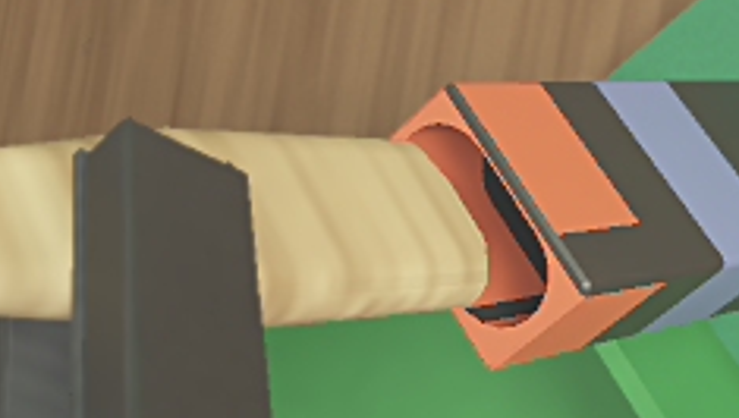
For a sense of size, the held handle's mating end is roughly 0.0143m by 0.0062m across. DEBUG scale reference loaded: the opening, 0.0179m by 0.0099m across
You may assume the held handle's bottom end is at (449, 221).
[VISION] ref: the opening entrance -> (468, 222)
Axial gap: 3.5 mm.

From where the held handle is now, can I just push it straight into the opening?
Not yet. Swing the held handle's tail end 2° down in the image and 5° away from the camera, pivoting on its leading end. Then guide it straight in.
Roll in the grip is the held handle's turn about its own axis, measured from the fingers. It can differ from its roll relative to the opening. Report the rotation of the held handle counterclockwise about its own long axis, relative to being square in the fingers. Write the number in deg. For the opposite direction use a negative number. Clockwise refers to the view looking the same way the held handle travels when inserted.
1
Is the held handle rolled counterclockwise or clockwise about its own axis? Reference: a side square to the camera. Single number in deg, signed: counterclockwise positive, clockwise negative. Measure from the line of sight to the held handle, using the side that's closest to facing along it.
31
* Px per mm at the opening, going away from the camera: 10.1
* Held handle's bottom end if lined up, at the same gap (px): (444, 225)
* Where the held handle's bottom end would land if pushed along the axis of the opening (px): (472, 218)
